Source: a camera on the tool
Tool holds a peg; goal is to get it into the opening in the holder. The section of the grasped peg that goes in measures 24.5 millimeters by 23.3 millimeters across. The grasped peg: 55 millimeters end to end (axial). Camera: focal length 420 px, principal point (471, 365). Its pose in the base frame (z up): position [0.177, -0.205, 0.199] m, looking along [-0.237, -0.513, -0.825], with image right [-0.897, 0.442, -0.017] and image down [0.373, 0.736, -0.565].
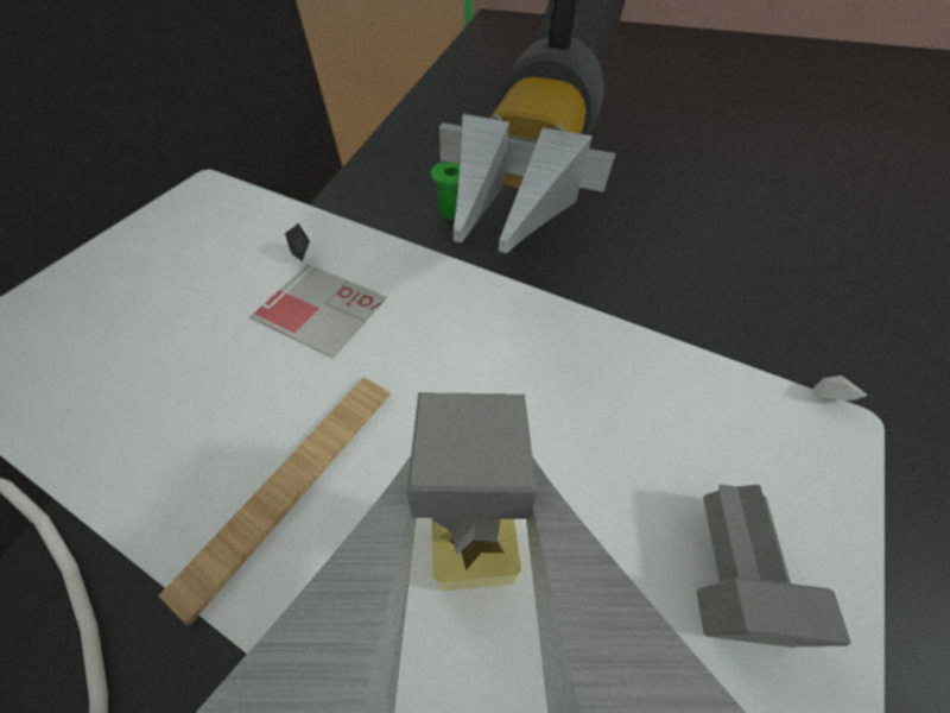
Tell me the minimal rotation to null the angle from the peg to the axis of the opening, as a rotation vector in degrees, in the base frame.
[-8, 7, 0]
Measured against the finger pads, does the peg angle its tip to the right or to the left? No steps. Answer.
Left
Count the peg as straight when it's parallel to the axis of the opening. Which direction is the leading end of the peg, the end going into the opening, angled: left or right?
left
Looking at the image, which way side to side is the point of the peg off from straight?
Left
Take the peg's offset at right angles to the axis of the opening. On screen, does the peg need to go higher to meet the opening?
No
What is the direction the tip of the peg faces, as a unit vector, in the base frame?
[0.12, 0.14, -0.98]
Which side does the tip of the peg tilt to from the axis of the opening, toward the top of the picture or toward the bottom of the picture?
Down
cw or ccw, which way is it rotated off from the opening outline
cw
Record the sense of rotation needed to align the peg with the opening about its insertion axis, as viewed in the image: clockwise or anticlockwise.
anticlockwise
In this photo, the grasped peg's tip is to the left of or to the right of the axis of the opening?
Left
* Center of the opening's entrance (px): (474, 533)
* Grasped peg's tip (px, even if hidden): (467, 522)
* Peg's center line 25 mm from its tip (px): (469, 488)
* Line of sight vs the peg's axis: 24°
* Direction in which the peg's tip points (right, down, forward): [-0.03, 0.70, 0.71]
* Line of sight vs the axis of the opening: 13°
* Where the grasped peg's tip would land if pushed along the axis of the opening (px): (468, 530)
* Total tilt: 11°
